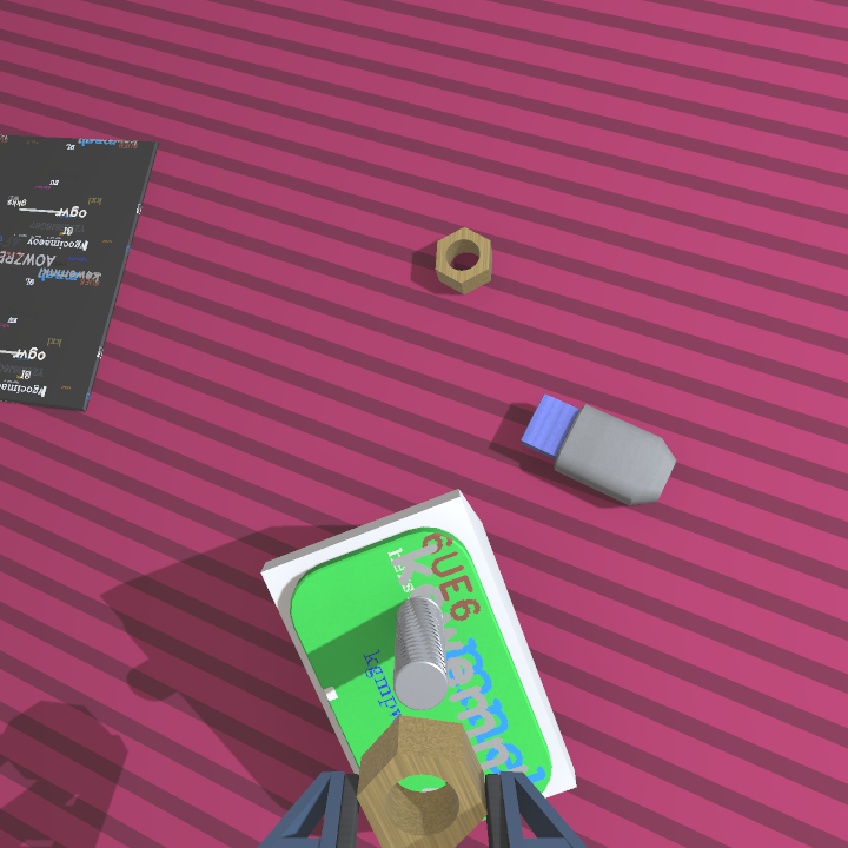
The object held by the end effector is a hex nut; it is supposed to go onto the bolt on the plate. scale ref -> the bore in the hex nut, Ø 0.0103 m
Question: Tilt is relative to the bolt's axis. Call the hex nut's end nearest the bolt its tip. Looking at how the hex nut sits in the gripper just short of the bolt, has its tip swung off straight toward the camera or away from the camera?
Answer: Its tip has swung 4° toward the camera.
